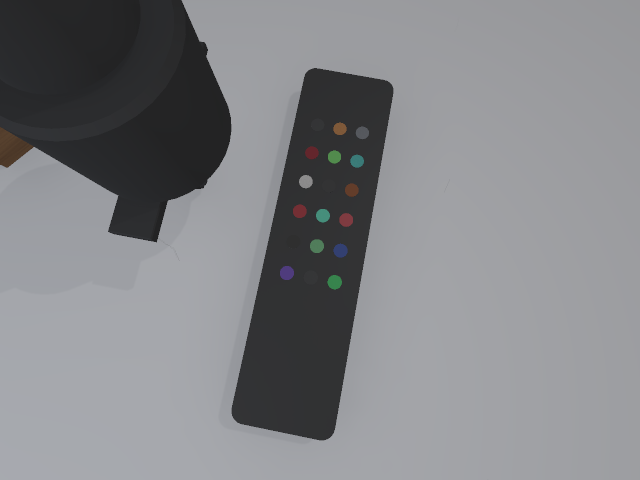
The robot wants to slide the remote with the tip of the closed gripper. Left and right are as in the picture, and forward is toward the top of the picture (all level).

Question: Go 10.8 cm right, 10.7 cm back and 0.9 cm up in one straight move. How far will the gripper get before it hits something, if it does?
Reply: About 5.2 cm
